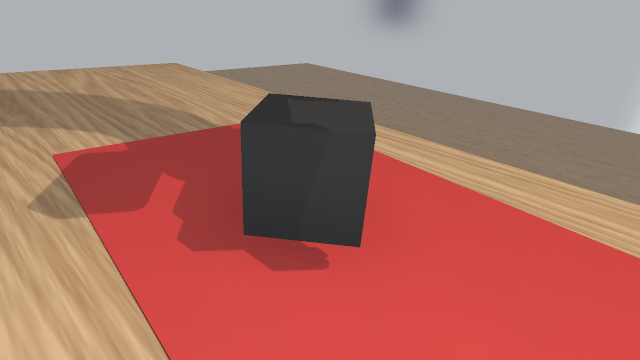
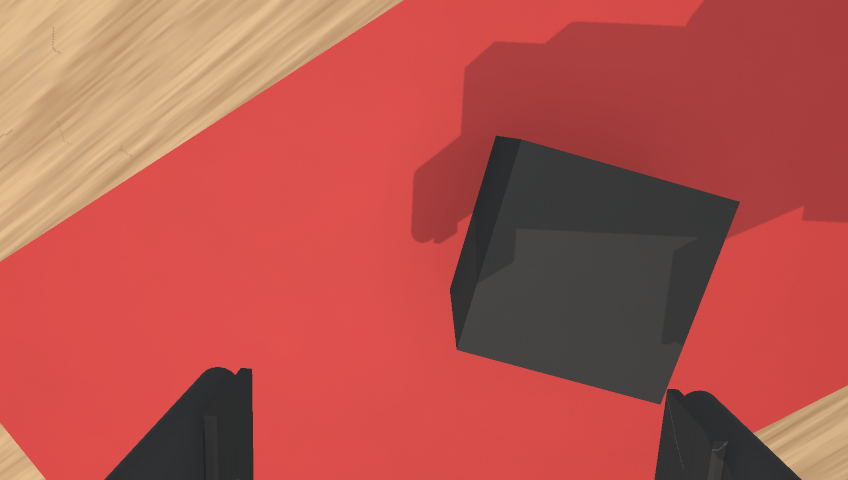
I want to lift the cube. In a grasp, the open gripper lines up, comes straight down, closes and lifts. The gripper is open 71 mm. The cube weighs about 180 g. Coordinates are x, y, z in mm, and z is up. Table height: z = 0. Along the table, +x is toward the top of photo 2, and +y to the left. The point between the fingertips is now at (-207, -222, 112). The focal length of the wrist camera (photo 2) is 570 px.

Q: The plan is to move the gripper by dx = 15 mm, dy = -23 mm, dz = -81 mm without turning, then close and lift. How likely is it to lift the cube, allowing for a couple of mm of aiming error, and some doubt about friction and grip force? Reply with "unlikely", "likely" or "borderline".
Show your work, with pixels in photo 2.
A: Open fingertips: (405, 250) and (635, 261)
Their height above the table: 31 mm
Way in: a finger hits the cube at (683, 242).
Answer: unlikely
